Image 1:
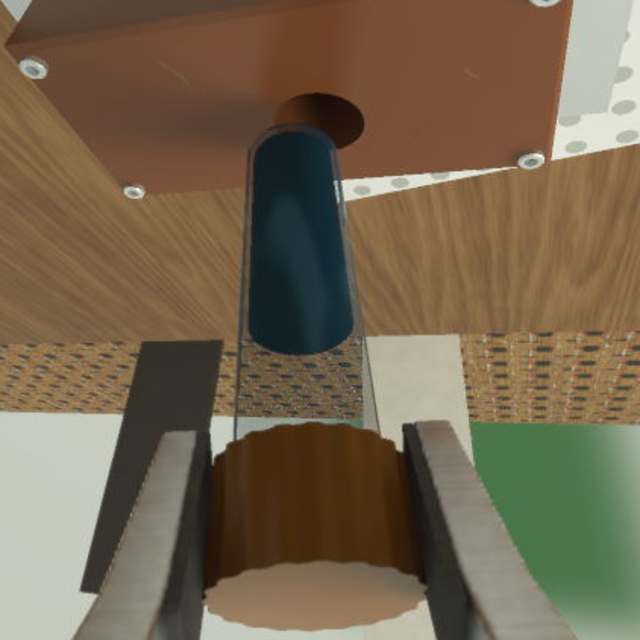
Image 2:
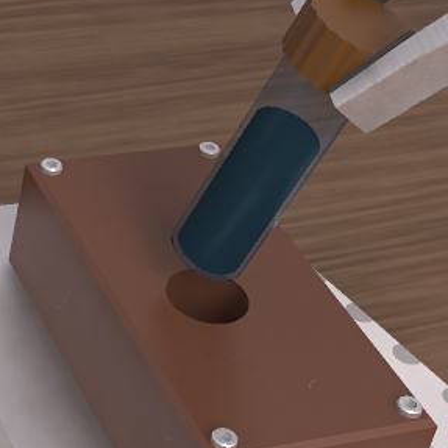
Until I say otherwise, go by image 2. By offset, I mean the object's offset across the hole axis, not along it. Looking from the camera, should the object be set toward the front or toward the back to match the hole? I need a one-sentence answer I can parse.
It should be set toward the front.
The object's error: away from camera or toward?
Away from the camera.
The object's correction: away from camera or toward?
Toward the camera.
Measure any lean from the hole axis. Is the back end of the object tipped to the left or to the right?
right
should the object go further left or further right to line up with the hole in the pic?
further right
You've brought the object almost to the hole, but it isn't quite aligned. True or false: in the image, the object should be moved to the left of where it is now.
False
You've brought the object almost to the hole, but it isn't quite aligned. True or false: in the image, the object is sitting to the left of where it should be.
True
